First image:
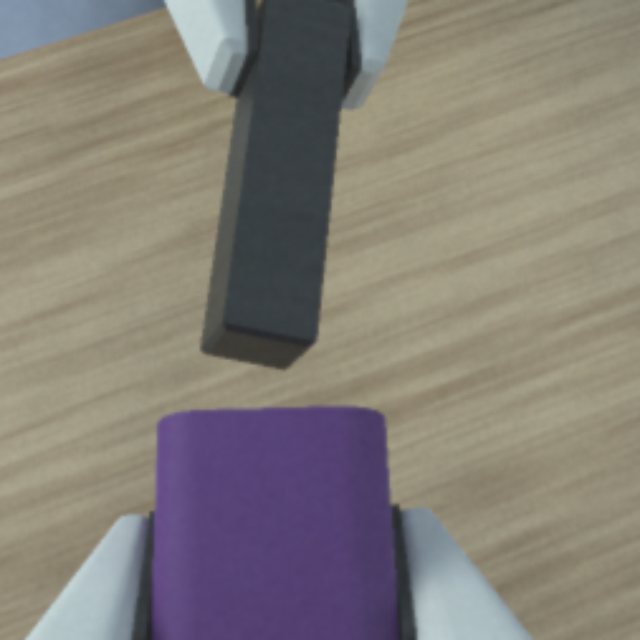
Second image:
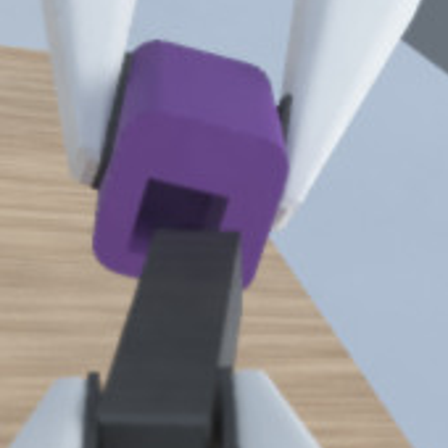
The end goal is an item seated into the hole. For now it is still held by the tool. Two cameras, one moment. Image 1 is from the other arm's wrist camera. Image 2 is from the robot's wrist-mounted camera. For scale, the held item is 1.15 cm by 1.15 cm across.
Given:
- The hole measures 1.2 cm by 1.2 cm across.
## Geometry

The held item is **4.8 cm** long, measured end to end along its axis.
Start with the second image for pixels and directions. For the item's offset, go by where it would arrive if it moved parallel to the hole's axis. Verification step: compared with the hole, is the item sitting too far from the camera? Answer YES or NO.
YES
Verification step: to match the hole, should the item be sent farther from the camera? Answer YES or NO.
NO
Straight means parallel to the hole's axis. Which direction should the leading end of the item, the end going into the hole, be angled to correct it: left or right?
left
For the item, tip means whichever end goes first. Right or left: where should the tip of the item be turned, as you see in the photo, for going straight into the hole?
left
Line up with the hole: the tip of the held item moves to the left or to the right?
left
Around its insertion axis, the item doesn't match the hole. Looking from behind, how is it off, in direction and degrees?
Counter-clockwise by 18°
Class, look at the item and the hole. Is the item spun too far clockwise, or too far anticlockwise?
anticlockwise
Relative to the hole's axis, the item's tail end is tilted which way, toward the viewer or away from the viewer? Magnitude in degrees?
toward, 4 deg
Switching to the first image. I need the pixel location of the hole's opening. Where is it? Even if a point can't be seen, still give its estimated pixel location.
(282, 450)
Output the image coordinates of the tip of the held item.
(256, 351)
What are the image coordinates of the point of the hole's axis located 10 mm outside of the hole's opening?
(280, 366)
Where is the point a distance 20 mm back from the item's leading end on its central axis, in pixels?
(275, 200)
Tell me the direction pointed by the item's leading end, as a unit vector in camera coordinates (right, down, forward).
[-0.11, 0.89, -0.44]
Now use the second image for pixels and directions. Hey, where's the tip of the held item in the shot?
(199, 267)
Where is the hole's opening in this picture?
(177, 224)
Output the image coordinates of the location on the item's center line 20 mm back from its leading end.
(183, 337)
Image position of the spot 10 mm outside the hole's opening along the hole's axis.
(178, 257)
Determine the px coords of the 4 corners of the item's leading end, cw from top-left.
(160, 232), (235, 233), (237, 302), (163, 301)
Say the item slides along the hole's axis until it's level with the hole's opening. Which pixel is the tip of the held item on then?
(197, 228)
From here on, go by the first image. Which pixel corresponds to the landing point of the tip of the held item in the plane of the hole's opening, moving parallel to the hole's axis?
(257, 450)
